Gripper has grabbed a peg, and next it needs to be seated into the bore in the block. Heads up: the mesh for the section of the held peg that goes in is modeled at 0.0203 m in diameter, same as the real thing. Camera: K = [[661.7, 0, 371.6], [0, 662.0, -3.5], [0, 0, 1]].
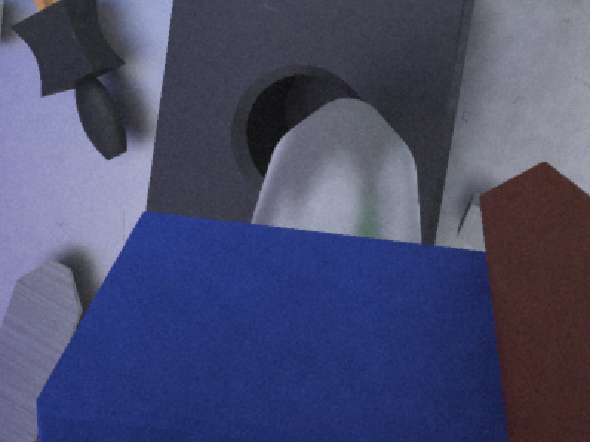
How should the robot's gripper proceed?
Swing the peg's rear end 10° left and 16° up in the image, pivoting on its tip. Move the peg 10.8 mm left and 4.0 mm down in the image. Then guide it straight in.
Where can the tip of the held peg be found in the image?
(347, 133)
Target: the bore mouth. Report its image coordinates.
(301, 139)
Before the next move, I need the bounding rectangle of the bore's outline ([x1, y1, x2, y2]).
[241, 76, 362, 201]
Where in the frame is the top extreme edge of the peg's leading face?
(347, 98)
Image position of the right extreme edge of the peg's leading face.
(386, 131)
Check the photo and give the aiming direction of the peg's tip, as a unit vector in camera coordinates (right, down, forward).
[0.02, -0.31, 0.95]
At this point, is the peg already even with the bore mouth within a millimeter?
No
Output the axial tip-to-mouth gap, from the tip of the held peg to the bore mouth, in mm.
10.0 mm
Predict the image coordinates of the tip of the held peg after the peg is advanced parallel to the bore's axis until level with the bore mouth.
(362, 119)
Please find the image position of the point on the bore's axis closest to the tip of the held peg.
(281, 155)
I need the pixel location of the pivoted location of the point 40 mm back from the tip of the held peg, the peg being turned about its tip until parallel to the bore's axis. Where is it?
(245, 234)
